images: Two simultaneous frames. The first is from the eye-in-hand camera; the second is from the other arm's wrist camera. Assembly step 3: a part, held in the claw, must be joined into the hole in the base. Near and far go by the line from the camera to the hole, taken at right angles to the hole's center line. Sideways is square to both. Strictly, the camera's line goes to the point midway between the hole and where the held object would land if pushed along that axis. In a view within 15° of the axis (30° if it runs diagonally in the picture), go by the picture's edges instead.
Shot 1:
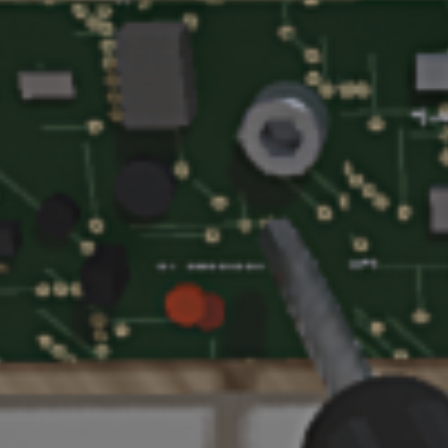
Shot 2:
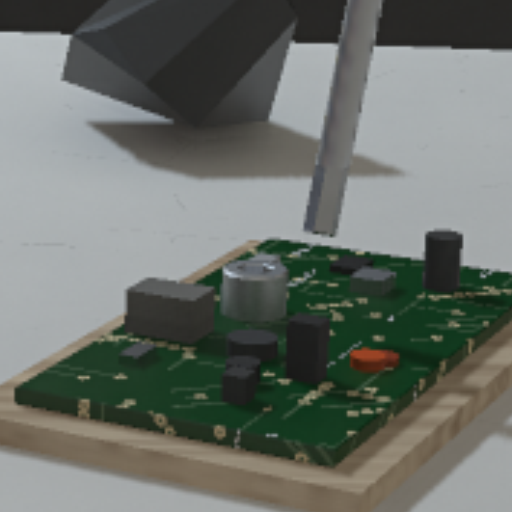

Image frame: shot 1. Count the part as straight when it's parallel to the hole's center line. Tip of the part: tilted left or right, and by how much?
Left by 17°
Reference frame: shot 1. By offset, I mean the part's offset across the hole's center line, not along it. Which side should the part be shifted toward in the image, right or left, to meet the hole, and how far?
Left, 4.2 mm
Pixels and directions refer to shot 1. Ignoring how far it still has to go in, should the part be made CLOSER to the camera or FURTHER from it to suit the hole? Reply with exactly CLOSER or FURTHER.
CLOSER
